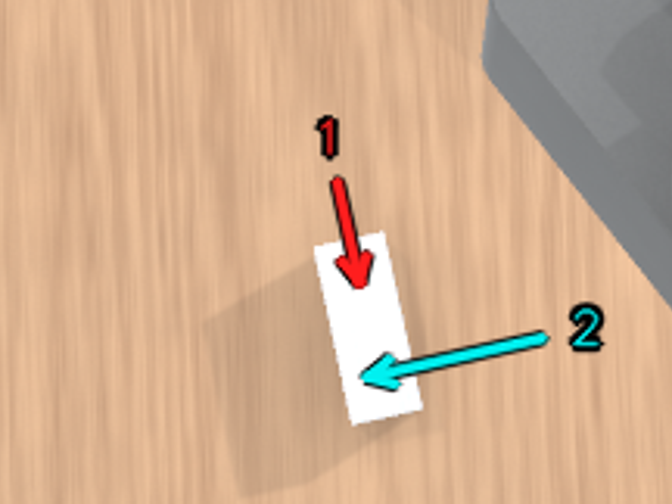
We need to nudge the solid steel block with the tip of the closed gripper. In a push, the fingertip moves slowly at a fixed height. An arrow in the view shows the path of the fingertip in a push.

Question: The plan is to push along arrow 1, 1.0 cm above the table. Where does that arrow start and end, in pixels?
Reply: From (337, 182) to (359, 282)

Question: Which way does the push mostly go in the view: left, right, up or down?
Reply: down

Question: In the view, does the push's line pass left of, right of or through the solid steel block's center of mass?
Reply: Through it

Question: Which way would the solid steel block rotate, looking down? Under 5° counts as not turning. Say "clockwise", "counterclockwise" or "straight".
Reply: straight
